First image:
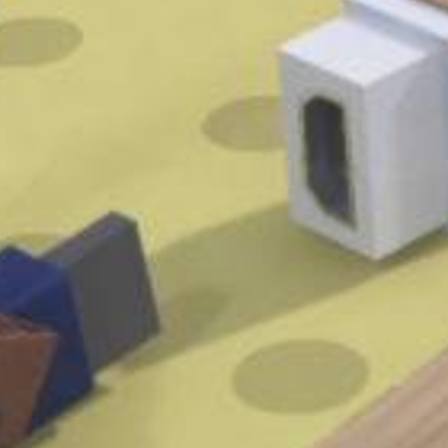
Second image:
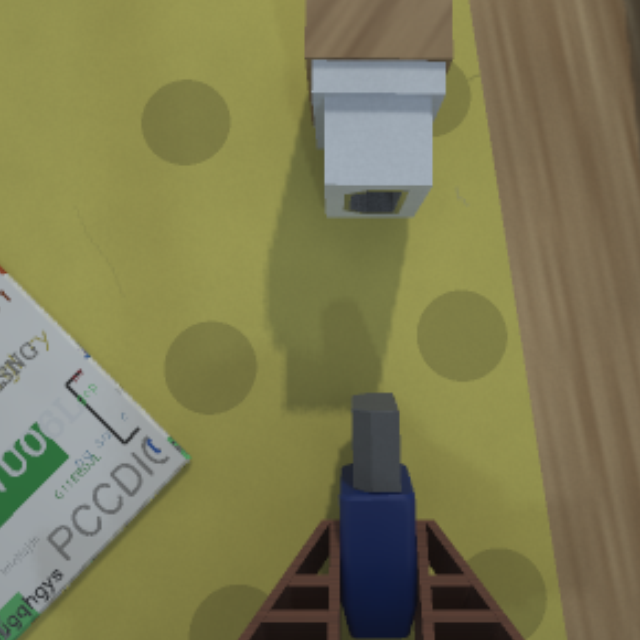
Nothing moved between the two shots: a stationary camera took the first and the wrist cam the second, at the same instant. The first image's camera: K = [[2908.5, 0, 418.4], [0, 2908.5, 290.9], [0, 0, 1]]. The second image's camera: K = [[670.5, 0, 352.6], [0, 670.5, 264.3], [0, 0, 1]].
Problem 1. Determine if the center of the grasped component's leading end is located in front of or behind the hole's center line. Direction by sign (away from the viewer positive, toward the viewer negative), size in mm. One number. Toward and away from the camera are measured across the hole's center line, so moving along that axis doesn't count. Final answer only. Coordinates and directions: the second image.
2
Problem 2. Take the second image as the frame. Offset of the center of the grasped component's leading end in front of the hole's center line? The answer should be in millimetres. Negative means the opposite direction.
-2
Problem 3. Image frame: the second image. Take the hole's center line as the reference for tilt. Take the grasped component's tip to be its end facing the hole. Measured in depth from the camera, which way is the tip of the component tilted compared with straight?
Toward the camera
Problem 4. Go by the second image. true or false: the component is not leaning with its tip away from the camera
true
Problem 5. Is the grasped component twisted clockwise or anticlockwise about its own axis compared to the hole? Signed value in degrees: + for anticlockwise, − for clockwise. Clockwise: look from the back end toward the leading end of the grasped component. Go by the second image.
2
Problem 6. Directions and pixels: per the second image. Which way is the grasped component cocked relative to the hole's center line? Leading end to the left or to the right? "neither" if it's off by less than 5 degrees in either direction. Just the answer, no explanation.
neither
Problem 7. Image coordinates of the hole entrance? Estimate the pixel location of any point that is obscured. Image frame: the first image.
[326, 154]
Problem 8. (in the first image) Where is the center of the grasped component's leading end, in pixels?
[130, 266]
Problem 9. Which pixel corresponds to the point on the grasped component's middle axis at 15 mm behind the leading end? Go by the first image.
[44, 322]
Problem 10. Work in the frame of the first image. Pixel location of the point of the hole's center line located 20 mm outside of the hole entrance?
[217, 209]
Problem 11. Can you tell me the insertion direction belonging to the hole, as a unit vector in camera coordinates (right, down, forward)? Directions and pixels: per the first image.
[0.71, -0.40, 0.58]
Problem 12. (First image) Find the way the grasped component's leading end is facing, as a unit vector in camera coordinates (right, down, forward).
[0.69, -0.49, 0.54]
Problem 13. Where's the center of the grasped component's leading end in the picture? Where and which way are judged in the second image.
[373, 401]
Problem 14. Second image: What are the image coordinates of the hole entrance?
[373, 202]
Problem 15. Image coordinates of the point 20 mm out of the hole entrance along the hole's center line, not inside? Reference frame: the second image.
[374, 313]
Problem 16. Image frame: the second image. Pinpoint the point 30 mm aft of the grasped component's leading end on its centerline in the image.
[377, 571]
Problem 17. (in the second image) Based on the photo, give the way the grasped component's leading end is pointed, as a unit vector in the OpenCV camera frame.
[-0.02, -1.00, 0.02]
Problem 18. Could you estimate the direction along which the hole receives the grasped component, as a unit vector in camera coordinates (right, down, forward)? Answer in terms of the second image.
[0.00, -0.99, 0.12]
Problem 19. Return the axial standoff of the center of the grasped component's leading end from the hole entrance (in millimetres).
35 mm
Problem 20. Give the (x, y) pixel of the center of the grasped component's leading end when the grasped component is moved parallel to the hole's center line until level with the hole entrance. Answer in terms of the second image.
[373, 205]
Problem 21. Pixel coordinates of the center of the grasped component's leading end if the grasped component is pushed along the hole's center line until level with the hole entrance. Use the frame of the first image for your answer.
[327, 166]
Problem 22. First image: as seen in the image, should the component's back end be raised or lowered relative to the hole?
it should be raised.
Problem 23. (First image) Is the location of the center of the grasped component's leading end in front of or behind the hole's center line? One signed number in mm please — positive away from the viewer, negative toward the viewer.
1
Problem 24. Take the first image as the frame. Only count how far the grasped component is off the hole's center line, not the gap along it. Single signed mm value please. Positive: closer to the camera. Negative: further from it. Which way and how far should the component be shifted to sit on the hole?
1
